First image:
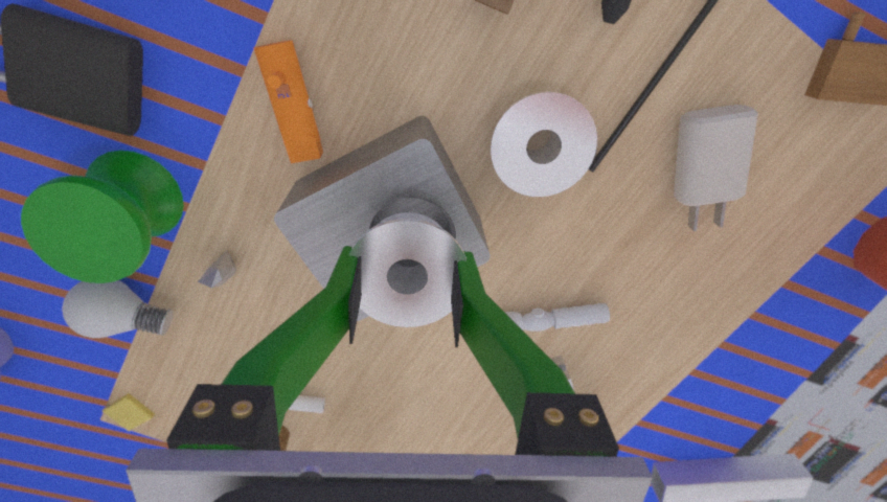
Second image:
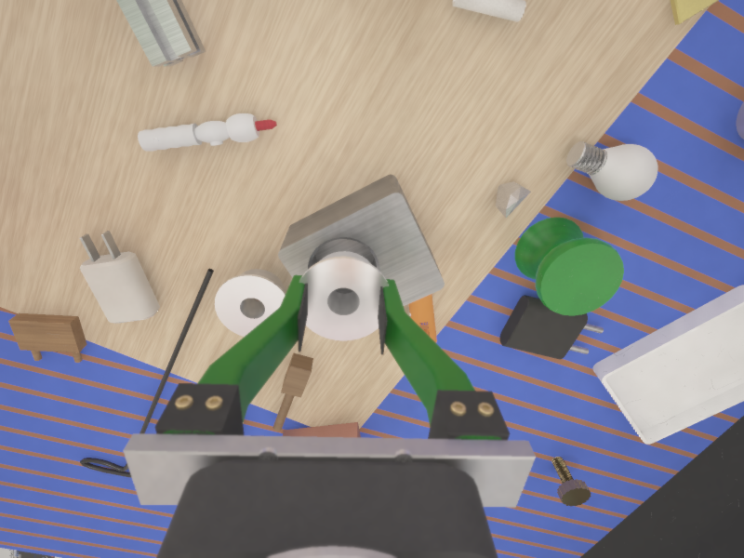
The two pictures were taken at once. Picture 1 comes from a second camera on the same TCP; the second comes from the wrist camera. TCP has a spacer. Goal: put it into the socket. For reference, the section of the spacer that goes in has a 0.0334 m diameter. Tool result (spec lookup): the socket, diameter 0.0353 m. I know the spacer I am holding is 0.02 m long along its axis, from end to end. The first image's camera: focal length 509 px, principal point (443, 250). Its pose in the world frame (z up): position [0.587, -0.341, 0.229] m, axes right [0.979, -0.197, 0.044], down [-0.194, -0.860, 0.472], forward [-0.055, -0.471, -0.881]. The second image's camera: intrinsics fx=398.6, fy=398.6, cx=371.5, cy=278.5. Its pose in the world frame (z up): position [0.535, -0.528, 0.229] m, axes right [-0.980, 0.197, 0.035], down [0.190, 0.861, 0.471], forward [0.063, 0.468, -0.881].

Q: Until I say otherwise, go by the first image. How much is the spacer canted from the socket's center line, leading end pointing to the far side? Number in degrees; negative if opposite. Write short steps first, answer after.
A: Leading end at (408, 250)
20 mm back along its center line: (407, 276)
If it were straight, that would be at (407, 276)
The difference has a component of 0.0 px to the near side
At about 2.35 px/mm, that's 0.0 / 2.35 = 0.0 mm
Its rear end leans asin(0.0 / 20) = 0° that way
Answer: 0
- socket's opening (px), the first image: (410, 238)
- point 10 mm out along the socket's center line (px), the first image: (410, 249)
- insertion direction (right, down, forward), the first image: [-0.04, -0.47, 0.88]
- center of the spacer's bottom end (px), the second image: (344, 281)
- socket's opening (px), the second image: (343, 270)
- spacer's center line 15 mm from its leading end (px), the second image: (343, 295)
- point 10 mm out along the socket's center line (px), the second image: (343, 279)
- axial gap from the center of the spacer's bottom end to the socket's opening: 11.3 mm
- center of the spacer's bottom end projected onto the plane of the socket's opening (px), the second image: (345, 271)
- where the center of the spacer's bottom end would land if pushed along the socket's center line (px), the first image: (409, 238)
